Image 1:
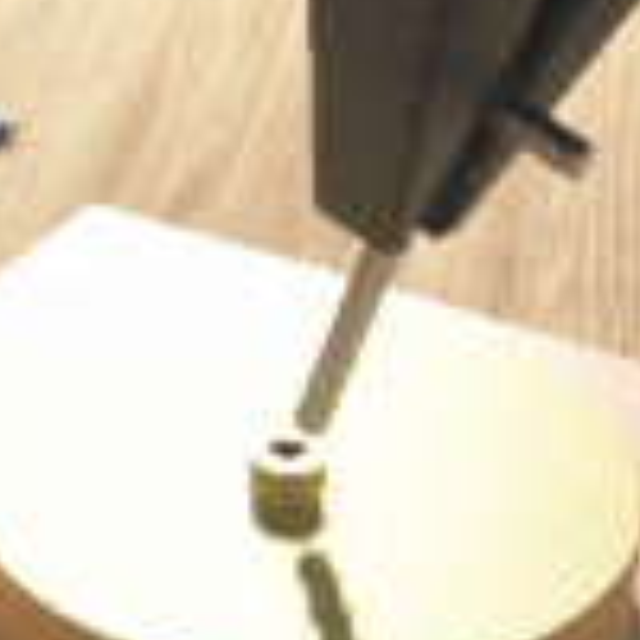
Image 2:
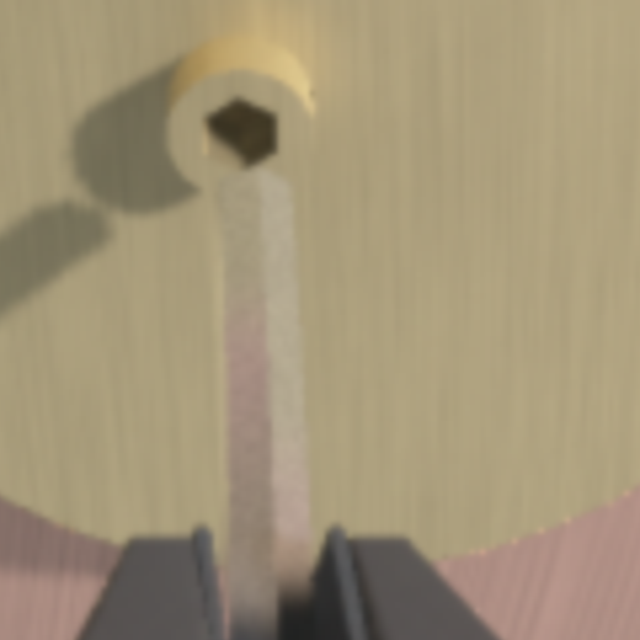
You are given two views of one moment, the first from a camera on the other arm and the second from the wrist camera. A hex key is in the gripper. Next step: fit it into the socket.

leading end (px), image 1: [308, 426]
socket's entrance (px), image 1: [287, 449]
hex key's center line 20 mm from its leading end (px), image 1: [361, 299]
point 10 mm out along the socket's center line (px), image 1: [293, 379]
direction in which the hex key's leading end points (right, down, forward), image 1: [-0.35, 0.79, 0.51]
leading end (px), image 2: [252, 191]
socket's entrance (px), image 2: [240, 135]
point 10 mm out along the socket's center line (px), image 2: [241, 212]
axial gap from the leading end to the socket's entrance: 3.7 mm
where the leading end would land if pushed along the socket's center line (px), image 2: [251, 163]
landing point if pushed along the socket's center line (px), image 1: [306, 451]
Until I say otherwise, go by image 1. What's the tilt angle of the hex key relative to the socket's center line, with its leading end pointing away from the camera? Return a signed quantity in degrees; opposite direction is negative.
5
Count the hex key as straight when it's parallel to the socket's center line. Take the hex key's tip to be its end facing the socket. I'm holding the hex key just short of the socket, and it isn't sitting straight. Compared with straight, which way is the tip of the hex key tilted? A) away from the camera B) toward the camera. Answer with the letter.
A
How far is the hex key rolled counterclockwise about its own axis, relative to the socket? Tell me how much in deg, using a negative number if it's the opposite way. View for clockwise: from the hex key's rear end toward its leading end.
-11
